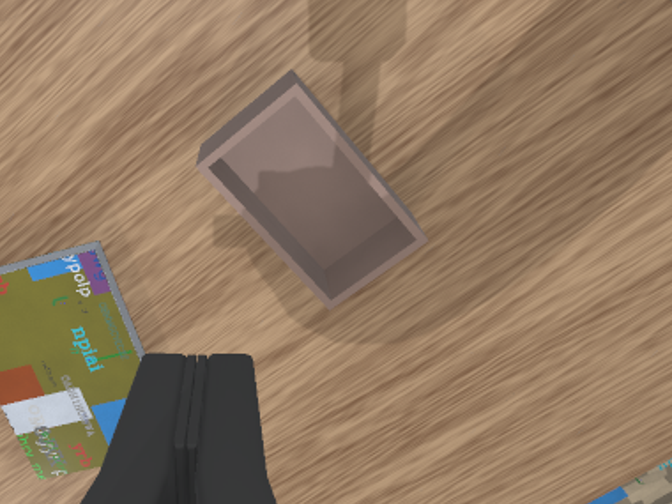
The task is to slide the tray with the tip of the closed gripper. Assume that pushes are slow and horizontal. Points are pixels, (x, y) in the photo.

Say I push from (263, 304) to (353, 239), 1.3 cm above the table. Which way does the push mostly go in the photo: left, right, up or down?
right

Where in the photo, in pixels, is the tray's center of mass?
(310, 188)

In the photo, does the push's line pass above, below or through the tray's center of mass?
Below it

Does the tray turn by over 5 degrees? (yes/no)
yes
